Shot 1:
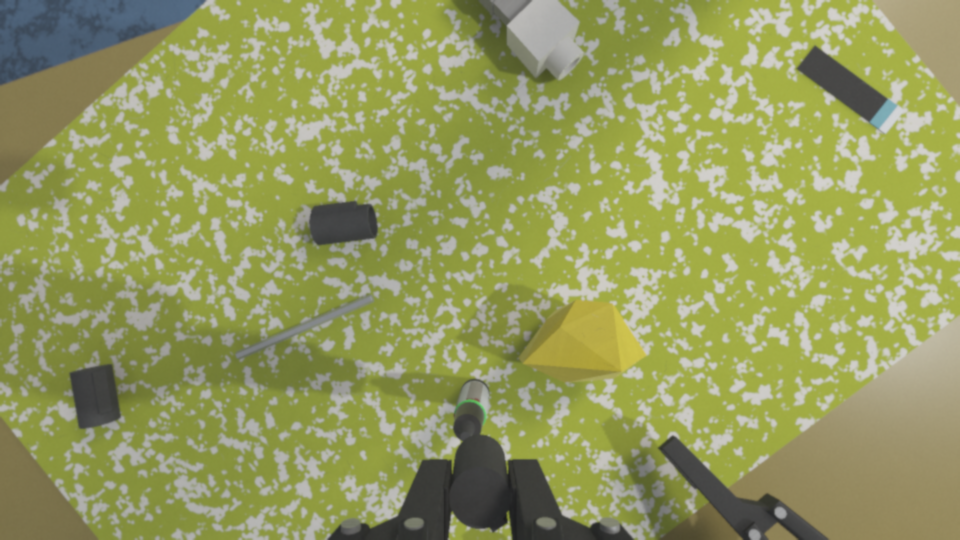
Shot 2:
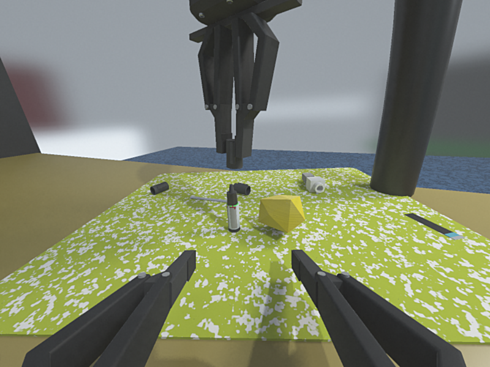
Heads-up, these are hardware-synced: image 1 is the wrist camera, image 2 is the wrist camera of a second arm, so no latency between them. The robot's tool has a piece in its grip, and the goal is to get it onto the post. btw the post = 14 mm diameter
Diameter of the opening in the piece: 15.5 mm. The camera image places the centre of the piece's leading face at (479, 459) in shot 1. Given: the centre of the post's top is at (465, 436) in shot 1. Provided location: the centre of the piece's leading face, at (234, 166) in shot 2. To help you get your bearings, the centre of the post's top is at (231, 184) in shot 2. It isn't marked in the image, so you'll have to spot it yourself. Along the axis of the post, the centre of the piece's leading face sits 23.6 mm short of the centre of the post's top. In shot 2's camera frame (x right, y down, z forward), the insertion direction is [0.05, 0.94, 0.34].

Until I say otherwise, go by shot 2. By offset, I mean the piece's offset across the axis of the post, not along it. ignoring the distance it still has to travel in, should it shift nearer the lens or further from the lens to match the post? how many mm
further from the lens, 4.9 mm
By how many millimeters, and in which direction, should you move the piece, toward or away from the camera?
4.9 mm away from the camera
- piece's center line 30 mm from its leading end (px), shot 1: (480, 496)
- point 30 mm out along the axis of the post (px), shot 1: (458, 468)
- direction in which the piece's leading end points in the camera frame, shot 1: [0.00, 0.01, 1.00]
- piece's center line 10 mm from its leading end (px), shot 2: (234, 158)
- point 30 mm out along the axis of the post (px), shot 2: (229, 160)
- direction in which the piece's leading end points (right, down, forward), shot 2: [-0.02, 0.94, 0.34]
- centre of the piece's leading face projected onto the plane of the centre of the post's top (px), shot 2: (235, 185)
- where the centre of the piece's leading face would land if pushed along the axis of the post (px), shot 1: (482, 435)
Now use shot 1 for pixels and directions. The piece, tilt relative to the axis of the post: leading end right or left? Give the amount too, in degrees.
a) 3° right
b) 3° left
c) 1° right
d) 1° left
b
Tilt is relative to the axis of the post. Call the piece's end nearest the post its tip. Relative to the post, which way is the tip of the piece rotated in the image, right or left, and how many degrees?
Left, 3 degrees
